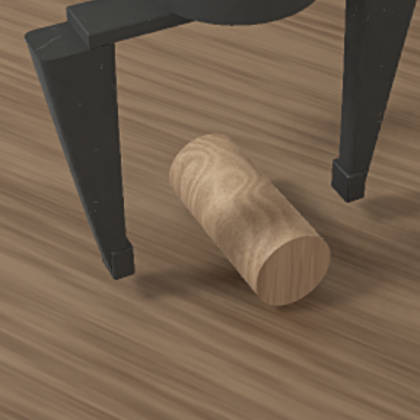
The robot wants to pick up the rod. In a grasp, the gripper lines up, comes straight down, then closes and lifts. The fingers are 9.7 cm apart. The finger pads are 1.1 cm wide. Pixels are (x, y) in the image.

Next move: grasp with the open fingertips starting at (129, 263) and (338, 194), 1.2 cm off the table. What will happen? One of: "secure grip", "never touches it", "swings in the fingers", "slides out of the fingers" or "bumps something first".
secure grip
